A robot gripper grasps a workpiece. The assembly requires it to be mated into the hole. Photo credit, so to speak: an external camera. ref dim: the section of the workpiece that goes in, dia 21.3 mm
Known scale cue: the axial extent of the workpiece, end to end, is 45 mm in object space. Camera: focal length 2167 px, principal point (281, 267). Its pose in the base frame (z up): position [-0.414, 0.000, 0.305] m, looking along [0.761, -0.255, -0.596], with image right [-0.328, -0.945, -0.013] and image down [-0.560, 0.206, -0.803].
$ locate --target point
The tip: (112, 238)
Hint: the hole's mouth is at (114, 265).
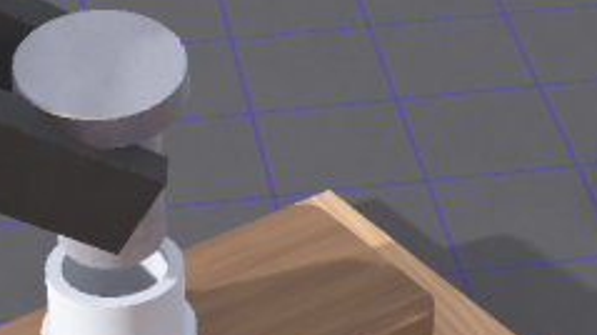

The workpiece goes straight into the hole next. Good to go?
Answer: No. Tilt the workpiece's tail end 7° away from the camera, pivoting on its tip. Then push it straight in.
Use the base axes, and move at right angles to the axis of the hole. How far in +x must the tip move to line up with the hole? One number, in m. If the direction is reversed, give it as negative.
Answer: 0.0000
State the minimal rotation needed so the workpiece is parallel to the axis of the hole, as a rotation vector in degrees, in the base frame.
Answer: [2, 7, 0]
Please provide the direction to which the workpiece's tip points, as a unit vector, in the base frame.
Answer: [0.12, -0.03, -0.99]
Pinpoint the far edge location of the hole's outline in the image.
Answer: (112, 233)
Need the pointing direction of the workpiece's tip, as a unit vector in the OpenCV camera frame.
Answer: [0.00, 0.72, 0.69]
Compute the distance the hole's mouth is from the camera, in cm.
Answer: 43.7 cm
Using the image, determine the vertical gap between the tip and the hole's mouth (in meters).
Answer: 0.0066 m
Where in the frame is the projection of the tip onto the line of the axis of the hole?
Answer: (112, 238)
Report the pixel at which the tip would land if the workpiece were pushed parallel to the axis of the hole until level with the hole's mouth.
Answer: (114, 265)
